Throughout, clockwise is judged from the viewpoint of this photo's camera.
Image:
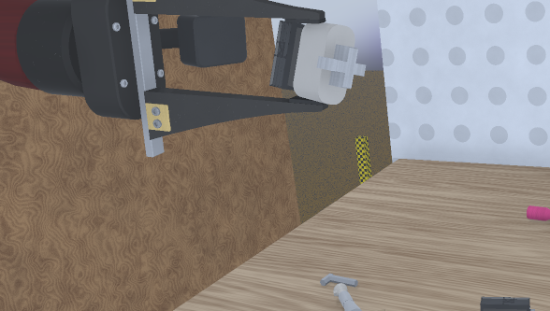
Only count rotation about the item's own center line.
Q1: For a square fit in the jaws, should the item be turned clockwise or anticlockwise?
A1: Anticlockwise
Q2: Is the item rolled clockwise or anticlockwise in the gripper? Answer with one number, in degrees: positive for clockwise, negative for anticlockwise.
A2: 15
